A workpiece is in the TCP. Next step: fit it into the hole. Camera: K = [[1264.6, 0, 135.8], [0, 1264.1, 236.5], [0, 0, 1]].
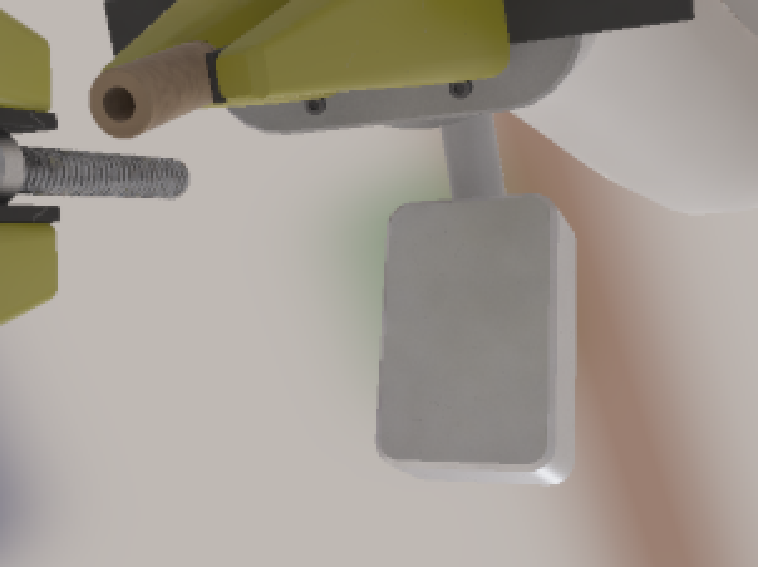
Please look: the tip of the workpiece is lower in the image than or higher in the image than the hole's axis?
lower
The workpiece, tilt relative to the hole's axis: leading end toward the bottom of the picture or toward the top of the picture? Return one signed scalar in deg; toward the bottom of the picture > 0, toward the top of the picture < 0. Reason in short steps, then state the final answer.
Leading end at [173, 178]
30 mm back along its center line: [21, 170]
If it were straight, that would be at [40, 250]
The difference has a component of 80.4 px toward the top of the picture
At about 10.01 px/mm, that's 80.4 / 10.01 = 8.0 mm
Its back end leans asin(8.0 / 30) = 15° that way, so its leading end points toward the bottom of the picture
So: 15
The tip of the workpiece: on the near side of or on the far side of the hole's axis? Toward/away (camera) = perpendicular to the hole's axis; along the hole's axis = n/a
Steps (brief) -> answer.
Leading end at [173, 178], hole at [118, 104]
Gap along the axis ≈ 26.0 mm
Pushed straight in, it lands at [257, 133]
Its miss has a component of 114.6 px to the near side
Scale that way ≈ 6.25 px/mm
Offset = 114.6 / 6.25 = 18.3 mm
So: near side
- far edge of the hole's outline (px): [104, 111]
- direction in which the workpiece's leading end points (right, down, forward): [0.53, -0.01, 0.85]
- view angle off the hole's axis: 31°
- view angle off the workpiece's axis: 30°
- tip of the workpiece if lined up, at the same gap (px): [20, 142]
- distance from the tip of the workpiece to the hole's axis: 21.8 mm
